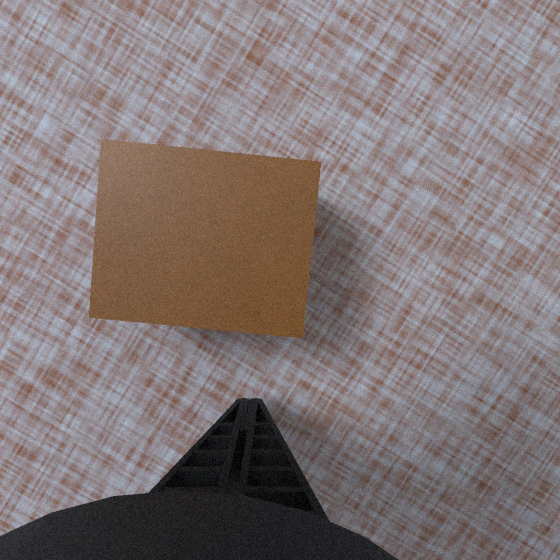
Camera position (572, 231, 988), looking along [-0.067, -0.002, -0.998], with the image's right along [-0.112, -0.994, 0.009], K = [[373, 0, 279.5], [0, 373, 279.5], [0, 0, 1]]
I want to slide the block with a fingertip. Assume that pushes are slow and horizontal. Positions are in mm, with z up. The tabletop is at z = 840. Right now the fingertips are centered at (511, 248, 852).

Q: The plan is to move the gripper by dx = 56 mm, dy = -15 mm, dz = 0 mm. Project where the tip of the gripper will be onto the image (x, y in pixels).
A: (273, 269)

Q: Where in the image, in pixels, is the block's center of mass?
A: (216, 243)

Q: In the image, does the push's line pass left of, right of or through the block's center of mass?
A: Right of it

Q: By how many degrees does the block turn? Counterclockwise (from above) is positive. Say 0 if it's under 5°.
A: 23

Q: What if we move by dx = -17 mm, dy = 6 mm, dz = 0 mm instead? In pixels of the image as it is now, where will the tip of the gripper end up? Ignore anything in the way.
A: (239, 467)

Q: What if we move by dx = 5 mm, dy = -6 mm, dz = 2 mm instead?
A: (264, 410)

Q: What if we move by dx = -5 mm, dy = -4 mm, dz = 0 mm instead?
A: (262, 433)
